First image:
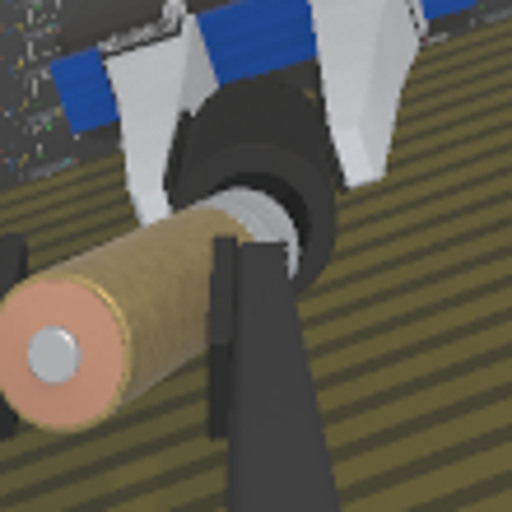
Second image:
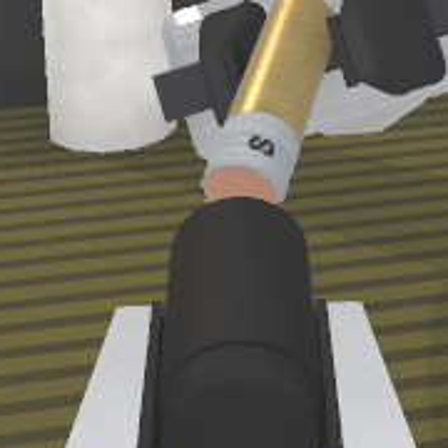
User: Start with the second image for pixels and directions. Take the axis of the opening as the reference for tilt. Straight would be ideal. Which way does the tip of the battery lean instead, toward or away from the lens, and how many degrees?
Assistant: Away from the lens, 13°
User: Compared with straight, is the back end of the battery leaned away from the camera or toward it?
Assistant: Toward the camera
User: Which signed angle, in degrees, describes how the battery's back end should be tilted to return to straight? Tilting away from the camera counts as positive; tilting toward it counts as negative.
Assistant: +13°
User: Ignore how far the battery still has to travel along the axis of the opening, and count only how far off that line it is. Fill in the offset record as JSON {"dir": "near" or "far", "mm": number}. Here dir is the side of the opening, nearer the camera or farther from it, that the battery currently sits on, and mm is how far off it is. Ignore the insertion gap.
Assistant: {"dir": "near", "mm": 2.2}
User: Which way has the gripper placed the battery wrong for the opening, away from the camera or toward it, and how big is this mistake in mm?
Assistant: Toward the camera, 2.2 mm.
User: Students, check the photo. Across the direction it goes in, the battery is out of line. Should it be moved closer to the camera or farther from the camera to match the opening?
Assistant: Farther
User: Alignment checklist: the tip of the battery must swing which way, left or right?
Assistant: right
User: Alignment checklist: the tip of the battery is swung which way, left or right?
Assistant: left
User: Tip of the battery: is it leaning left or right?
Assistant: Left.
